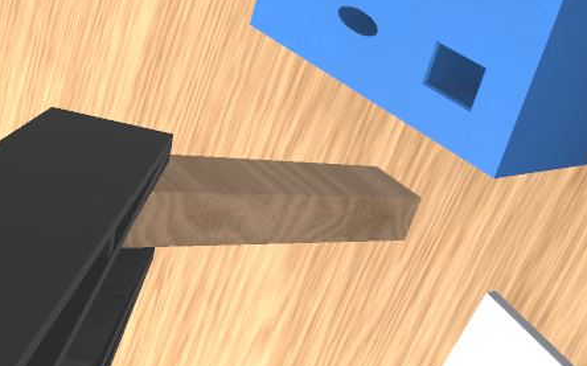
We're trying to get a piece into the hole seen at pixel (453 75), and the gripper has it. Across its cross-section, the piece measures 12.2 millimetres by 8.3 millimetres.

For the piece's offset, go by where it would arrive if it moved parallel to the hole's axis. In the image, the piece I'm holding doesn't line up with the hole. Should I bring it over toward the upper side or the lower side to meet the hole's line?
upper

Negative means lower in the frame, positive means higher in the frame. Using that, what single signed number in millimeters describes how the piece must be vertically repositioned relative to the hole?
+22.8 mm

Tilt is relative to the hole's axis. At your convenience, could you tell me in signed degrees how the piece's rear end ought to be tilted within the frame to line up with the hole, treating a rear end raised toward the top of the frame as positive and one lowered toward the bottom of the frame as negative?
-7°

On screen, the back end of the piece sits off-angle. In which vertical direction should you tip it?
Down

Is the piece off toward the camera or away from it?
toward

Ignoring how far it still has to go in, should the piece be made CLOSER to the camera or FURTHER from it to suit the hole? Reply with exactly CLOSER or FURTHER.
FURTHER
